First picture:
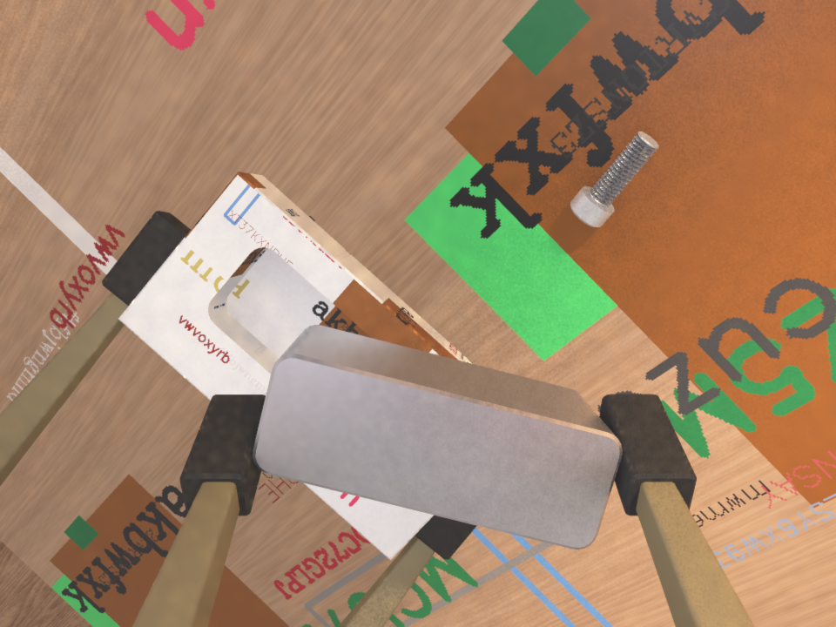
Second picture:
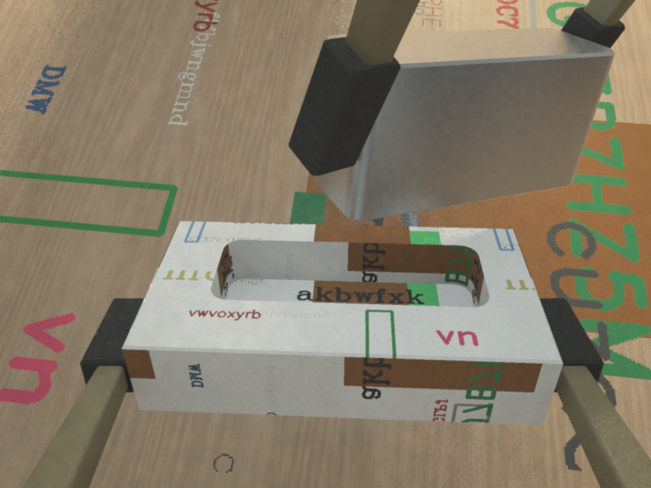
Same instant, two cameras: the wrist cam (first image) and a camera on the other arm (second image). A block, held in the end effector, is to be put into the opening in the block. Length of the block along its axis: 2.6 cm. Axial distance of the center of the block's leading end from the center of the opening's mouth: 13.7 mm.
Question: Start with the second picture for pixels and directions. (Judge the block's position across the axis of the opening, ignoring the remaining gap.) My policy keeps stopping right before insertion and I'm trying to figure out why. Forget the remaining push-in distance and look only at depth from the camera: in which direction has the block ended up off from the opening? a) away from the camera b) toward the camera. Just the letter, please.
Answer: a
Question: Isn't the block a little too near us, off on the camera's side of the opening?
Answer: No
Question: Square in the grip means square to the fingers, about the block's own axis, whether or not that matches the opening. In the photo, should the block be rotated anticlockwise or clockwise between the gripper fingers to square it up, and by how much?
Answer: It should be rotated 15° anticlockwise between the fingers.
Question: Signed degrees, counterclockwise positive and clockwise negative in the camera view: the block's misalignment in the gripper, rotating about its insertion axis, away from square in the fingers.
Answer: -15°
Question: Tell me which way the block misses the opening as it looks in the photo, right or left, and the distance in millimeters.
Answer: Right, 17.1 millimeters
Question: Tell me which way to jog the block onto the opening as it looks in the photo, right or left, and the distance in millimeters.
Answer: Left, 17.1 millimeters
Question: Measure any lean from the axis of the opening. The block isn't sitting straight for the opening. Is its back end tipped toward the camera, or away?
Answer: Away
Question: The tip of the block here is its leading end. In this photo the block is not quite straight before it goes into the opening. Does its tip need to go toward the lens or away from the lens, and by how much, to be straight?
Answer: Away from the lens, 4°
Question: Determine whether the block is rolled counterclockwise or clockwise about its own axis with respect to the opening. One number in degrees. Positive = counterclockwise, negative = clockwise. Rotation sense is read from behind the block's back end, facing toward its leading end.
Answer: 27
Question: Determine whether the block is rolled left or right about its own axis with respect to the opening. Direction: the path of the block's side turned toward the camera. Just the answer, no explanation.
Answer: right
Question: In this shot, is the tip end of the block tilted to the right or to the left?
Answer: It's tilted to the left.
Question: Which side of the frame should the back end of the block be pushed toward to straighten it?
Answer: Left
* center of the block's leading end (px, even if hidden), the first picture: [433, 405]
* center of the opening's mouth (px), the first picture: [330, 365]
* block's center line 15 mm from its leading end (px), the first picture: [435, 431]
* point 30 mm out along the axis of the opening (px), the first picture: [289, 404]
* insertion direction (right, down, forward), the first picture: [0.10, -0.14, 0.99]
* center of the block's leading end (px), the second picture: [446, 182]
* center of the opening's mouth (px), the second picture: [349, 270]
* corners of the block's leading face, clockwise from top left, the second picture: [312, 178], [518, 151], [573, 185], [352, 222]
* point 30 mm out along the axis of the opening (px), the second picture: [352, 126]
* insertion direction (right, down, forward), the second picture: [0.00, 0.81, 0.59]
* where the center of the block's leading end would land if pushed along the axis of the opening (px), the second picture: [439, 240]
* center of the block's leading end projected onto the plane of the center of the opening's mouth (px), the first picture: [439, 387]
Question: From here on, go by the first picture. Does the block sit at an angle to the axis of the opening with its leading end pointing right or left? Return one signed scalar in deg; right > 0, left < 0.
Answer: -6
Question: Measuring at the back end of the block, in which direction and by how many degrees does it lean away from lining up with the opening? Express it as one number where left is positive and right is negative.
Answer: -6°
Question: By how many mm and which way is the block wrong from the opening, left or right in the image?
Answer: 20.9 mm right
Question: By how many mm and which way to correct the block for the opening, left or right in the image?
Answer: 20.9 mm left
